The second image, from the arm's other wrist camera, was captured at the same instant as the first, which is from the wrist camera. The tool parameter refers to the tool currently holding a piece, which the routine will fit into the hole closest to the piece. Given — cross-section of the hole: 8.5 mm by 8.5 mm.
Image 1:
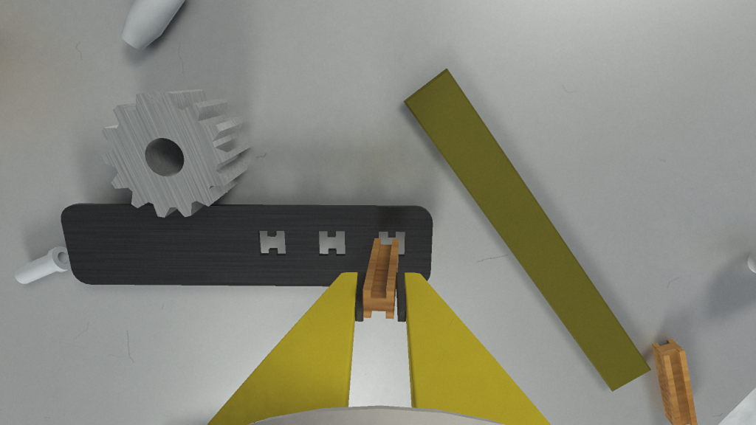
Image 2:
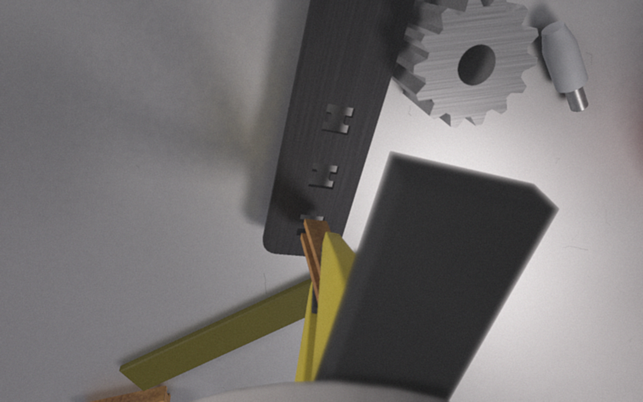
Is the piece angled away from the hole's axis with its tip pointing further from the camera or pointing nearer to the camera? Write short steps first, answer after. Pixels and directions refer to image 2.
Tip at (313, 229)
10 mm back along its center line: (318, 245)
If it were straight, that would be at (318, 247)
The difference has a component of 1.5 px nearer to the camera
At about 2.55 px/mm, that's 1.5 / 2.55 = 0.6 mm
Its back end leans asin(0.6 / 10) = 3° that way, so its tip points further from the camera
Final answer: Further
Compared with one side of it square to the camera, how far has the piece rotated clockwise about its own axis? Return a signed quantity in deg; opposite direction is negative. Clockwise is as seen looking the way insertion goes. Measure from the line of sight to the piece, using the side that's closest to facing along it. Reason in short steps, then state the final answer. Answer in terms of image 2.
Across its tip, its midline runs from (302, 228) to (324, 230)
Square to the camera, that would run from (302, 232) to (324, 225)
So it's rolled about 28° clockwise
Final answer: 28
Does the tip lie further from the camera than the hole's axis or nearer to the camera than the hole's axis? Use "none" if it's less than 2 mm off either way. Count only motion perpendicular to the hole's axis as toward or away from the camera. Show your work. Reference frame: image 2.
Image 2: tip at (313, 229), hole at (310, 226)
Image 1: tip at (386, 249), hole at (391, 244)
Let g be the gap along the axis, d the offset away from image 2's camera, and s the offset to the right in image 2
s ≈ 0.7 mm
In image 2 it looks 1.3 mm out along the axis: 0.57 g + 0.82 d = 1.3
In image 1 it looks -1.7 mm across the axis (right is positive): 0.93 d - 0.37 s = -1.7
Solving: g = 4.5 mm, d = -1.5 mm
Final answer: none
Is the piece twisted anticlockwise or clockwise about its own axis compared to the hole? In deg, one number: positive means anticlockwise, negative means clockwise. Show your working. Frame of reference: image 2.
Across its tip, its midline runs from (302, 228) to (324, 230)
Matched to the hole, that would run from (302, 228) to (324, 230)
So it's rolled about 0°
Final answer: 0
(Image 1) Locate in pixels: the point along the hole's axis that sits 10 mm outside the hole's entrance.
(392, 256)
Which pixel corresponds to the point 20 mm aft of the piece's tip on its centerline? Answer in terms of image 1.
(382, 277)
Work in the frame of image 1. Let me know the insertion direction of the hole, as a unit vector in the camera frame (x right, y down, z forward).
[0.01, -0.30, 0.95]
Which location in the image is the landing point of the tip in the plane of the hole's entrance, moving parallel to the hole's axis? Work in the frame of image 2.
(311, 222)
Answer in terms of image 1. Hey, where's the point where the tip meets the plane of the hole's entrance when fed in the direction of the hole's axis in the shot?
(386, 244)
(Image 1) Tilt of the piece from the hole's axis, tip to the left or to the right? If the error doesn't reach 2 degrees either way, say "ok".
Right
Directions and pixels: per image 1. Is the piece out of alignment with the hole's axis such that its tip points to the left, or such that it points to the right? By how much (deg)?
4 degrees right
